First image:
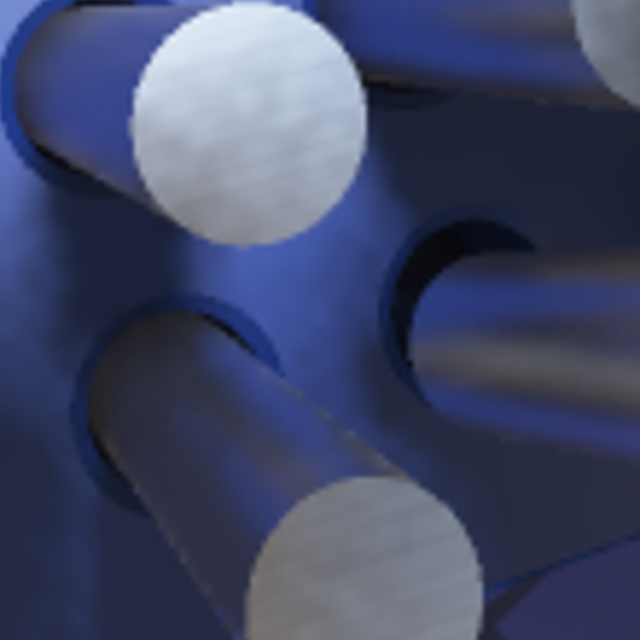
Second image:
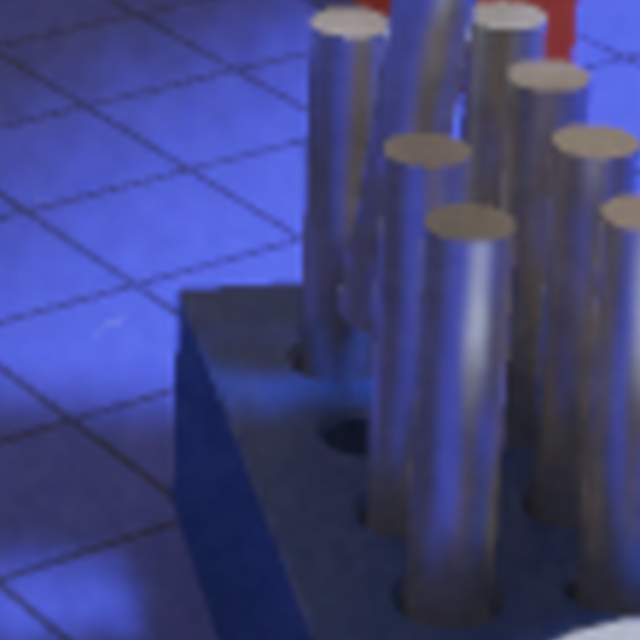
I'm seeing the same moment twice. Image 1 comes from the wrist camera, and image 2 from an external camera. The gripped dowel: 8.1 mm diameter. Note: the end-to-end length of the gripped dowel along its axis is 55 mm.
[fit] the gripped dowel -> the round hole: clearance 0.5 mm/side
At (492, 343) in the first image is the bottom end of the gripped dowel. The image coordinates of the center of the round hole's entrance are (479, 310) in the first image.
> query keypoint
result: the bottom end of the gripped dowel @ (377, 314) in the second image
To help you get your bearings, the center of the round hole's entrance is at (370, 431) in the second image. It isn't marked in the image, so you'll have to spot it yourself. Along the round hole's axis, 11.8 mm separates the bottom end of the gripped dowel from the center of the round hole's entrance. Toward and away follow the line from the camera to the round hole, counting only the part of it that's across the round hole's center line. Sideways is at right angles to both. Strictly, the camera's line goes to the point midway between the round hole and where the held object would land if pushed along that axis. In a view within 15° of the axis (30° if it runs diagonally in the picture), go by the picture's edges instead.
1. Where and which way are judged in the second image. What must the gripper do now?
Swing the gripped dowel's rear end 6° left and 3° to the far side, pivoting on its tip. Shift the gripped dowel 3 mm to the near side. Then push it straight in.
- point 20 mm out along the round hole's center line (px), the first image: (614, 370)
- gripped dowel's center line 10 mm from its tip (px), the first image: (572, 348)
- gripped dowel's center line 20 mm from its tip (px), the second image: (408, 139)
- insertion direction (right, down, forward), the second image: [-0.02, 0.93, 0.38]
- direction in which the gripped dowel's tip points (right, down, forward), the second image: [-0.13, 0.90, 0.43]
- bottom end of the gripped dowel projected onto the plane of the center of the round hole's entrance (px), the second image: (372, 417)
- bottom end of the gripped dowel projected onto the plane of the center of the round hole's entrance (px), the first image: (424, 310)
